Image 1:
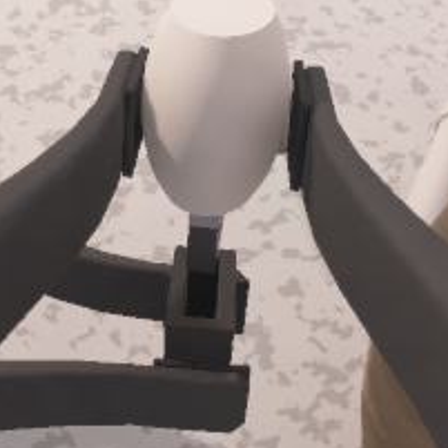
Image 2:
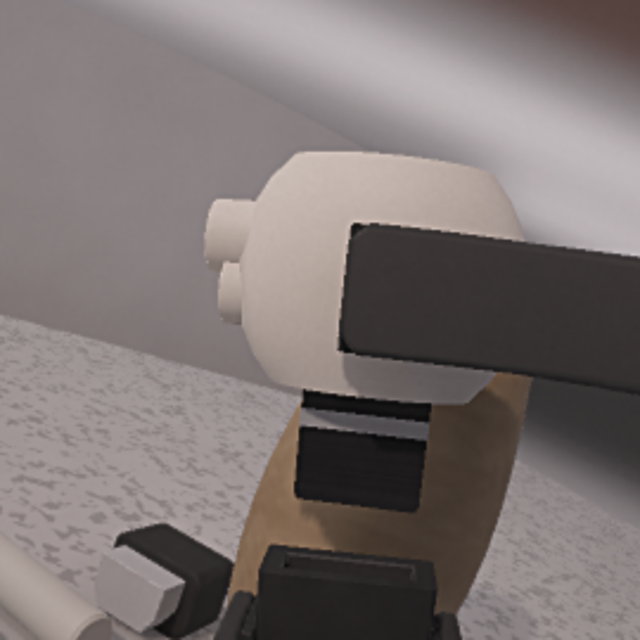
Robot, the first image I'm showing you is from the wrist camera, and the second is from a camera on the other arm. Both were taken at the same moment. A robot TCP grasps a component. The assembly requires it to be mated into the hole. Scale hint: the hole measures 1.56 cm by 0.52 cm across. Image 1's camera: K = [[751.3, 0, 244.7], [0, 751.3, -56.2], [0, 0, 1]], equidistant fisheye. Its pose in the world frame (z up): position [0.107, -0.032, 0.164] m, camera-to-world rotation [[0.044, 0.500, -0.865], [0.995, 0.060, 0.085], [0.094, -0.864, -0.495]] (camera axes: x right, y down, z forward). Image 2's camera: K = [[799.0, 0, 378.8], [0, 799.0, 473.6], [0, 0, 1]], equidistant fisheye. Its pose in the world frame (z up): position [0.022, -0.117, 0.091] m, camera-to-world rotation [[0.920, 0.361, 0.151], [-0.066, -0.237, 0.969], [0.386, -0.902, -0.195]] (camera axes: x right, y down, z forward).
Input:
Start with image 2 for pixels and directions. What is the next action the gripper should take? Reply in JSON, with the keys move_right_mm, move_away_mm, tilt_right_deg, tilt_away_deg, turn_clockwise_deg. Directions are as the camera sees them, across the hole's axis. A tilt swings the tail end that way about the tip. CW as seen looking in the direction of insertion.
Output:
{"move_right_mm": -0.1, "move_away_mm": 0.0, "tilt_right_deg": 0, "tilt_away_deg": 0, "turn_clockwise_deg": -4}

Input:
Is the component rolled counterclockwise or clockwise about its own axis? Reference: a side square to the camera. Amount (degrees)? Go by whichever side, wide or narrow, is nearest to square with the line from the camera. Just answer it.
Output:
Clockwise, 4°

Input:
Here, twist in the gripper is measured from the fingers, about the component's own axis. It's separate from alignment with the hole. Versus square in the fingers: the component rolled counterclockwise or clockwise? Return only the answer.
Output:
Clockwise
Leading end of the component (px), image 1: [205, 245]
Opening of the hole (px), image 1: [202, 285]
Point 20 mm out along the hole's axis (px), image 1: [210, 182]
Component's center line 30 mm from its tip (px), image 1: [218, 71]
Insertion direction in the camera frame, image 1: [-0.08, 0.97, 0.23]
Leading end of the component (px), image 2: [357, 501]
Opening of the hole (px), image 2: [349, 566]
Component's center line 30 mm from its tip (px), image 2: [384, 246]
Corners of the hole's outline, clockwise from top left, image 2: [288, 552], [412, 566], [414, 580], [283, 566]
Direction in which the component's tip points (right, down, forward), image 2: [-0.11, 0.97, 0.23]
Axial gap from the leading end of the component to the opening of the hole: 8.2 mm
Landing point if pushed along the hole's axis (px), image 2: [350, 566]
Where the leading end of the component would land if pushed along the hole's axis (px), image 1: [202, 285]
